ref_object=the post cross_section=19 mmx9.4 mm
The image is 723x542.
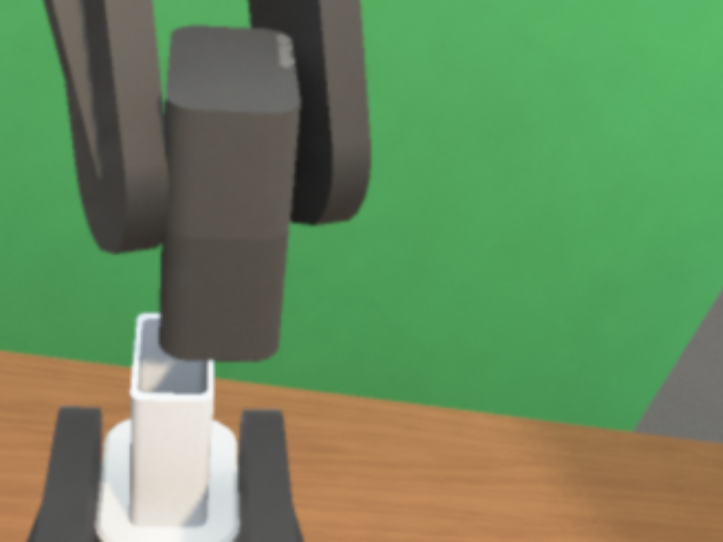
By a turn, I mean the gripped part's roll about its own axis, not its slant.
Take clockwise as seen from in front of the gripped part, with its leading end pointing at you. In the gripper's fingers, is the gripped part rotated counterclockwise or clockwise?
Counterclockwise
